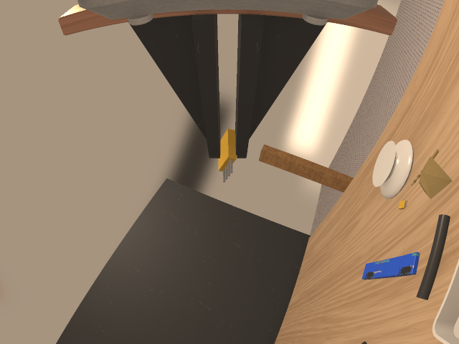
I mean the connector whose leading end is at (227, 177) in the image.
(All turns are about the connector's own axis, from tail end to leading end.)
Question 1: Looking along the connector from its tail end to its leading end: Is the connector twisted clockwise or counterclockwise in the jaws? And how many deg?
Counterclockwise, 22 degrees

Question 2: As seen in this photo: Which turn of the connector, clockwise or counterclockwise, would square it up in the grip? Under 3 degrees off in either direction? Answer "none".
Counterclockwise

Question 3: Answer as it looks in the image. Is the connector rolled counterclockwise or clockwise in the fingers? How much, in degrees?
Clockwise, 22 degrees

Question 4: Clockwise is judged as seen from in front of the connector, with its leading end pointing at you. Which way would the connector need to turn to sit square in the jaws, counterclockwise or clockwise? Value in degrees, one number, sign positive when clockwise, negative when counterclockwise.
-22
